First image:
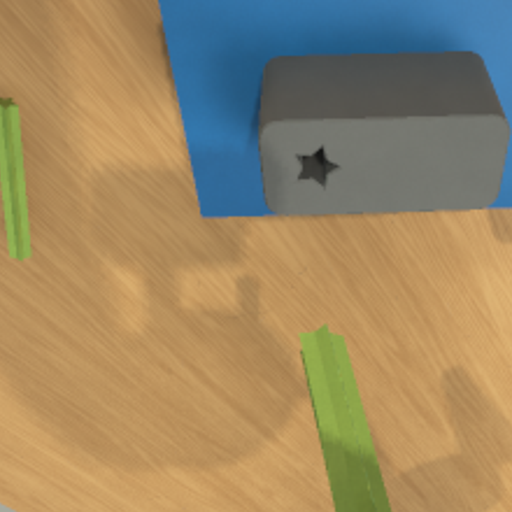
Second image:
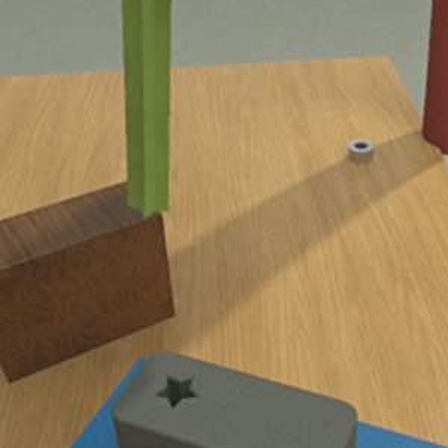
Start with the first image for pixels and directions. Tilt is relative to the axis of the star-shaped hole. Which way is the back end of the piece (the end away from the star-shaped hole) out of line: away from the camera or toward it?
Away from the camera
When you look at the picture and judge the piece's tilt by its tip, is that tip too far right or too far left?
The tip is too far left.
